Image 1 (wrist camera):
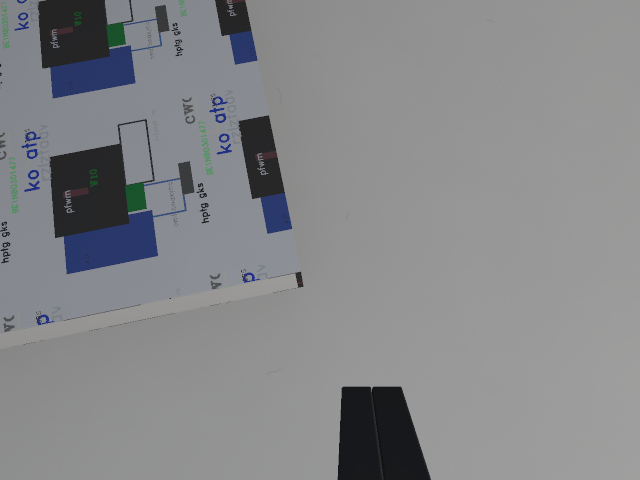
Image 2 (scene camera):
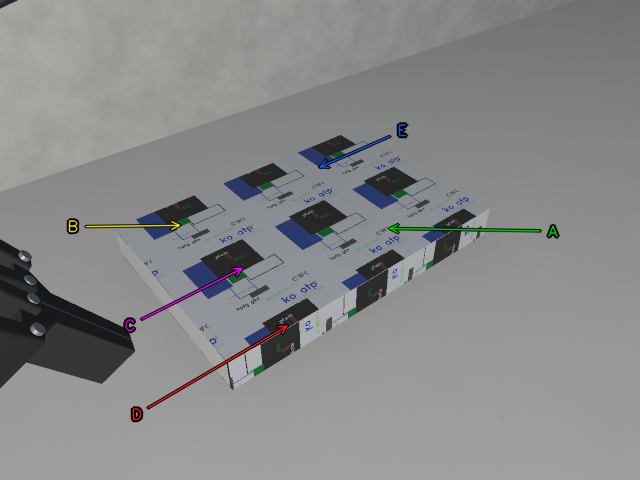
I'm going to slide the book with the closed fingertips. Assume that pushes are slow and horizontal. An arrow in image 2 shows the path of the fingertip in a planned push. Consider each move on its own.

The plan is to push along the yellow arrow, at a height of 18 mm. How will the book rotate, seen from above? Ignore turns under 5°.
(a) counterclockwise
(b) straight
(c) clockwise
a

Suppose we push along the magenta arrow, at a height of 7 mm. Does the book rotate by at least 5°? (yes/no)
no
